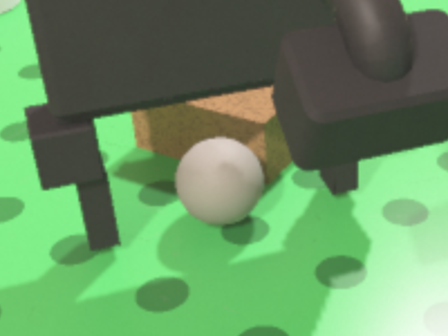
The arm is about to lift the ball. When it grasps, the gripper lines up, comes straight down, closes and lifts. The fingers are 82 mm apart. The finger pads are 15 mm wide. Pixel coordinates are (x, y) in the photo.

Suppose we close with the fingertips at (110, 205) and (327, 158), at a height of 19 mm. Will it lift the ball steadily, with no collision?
Yes
